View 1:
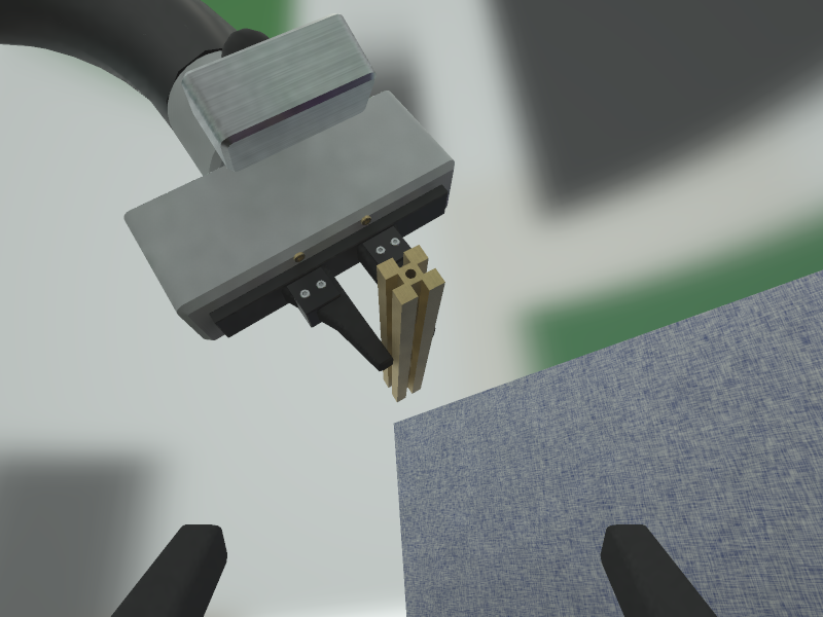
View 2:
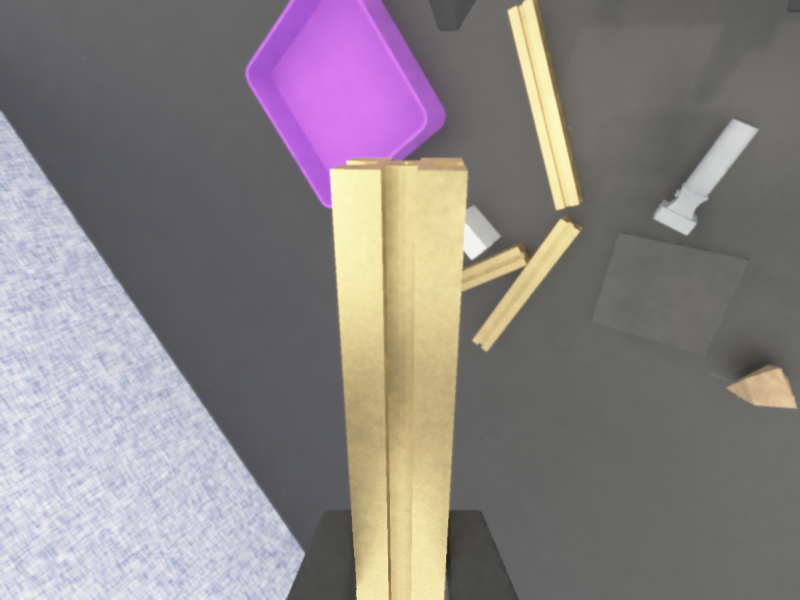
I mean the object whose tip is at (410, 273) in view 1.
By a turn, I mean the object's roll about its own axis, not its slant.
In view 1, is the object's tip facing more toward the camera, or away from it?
Toward

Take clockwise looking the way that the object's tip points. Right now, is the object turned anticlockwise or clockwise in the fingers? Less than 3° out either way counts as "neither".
Anticlockwise
